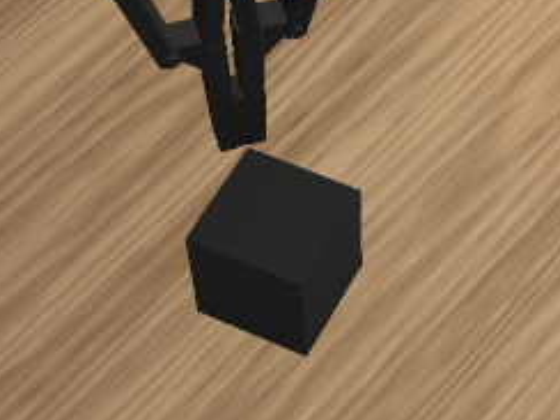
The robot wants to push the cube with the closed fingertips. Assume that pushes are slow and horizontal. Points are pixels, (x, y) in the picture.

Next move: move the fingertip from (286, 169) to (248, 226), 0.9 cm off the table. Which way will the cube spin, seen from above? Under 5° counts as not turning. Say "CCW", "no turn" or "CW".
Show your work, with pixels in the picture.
In the picture, it goes mostly down.
The center of mass is at (277, 252). Projected to the push's height, it's at (279, 273).
The push's line passes left of the center of mass.
Pushing down, left of the center of mass, turns it counterclockwise.
Answer: CCW
